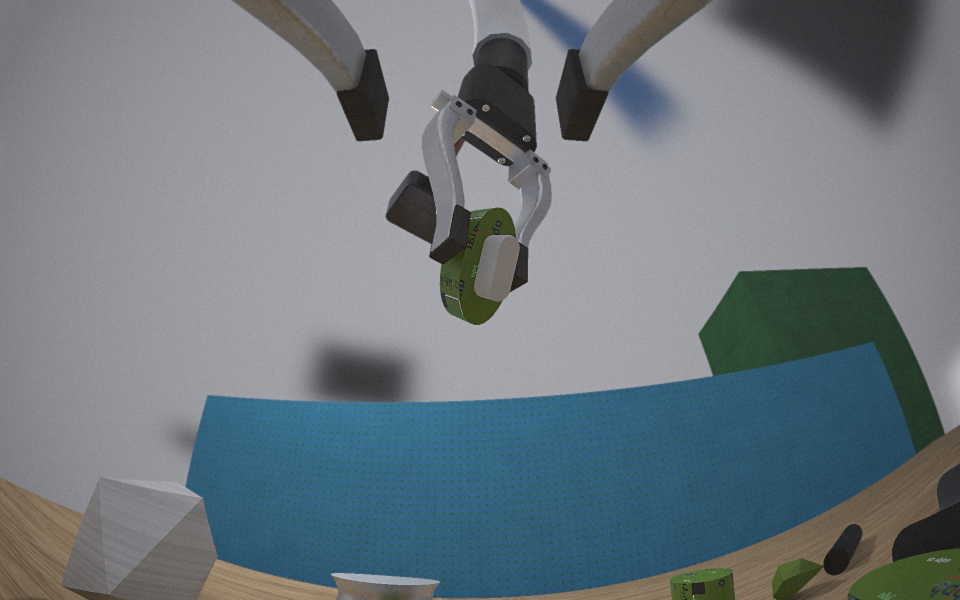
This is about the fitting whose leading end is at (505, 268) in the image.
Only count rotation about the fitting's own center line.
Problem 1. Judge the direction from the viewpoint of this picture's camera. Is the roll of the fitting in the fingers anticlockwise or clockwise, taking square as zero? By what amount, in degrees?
13° anticlockwise

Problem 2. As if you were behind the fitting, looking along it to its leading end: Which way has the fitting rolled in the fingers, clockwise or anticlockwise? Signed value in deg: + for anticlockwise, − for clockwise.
-13

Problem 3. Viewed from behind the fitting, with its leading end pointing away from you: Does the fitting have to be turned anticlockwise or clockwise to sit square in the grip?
anticlockwise

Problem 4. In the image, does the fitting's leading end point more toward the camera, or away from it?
toward
